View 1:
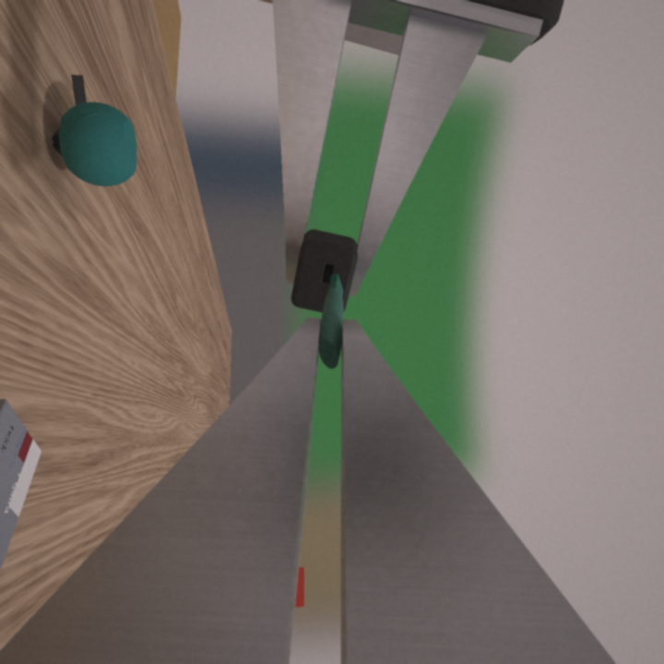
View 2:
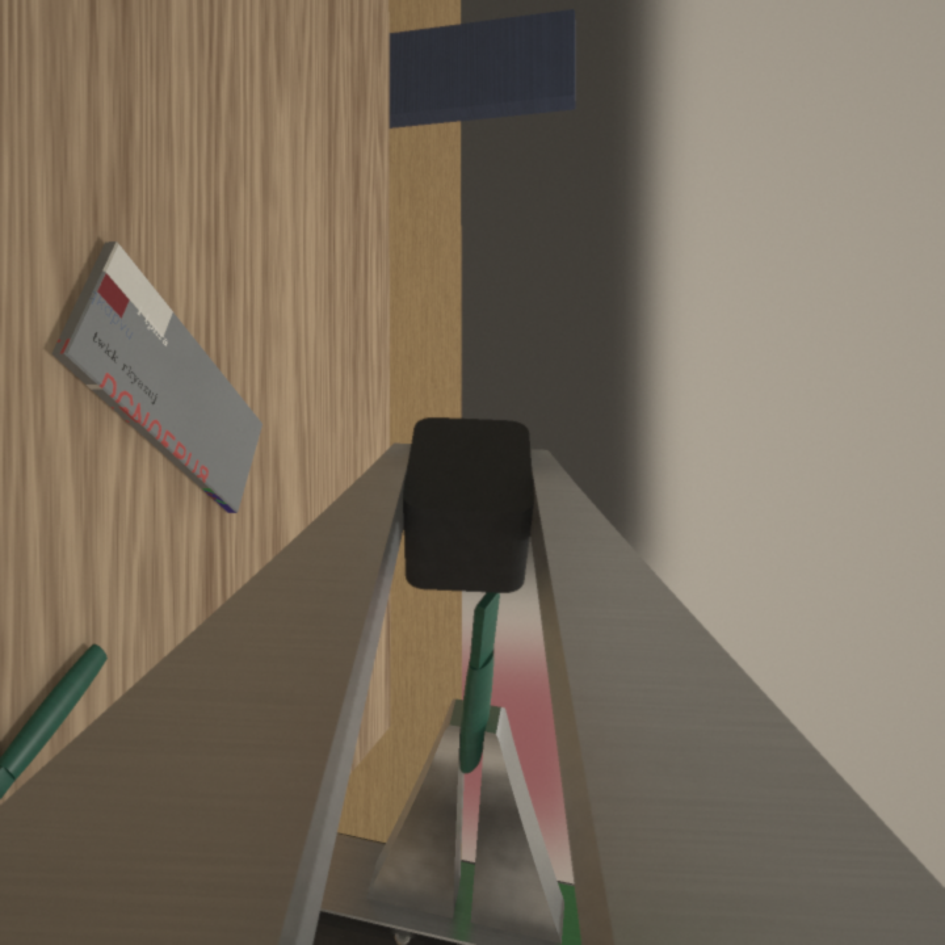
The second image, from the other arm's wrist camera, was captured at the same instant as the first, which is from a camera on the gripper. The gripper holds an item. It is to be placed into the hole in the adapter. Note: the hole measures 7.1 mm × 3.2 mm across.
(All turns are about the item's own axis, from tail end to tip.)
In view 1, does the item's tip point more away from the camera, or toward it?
away
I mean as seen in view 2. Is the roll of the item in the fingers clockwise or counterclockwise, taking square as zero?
clockwise
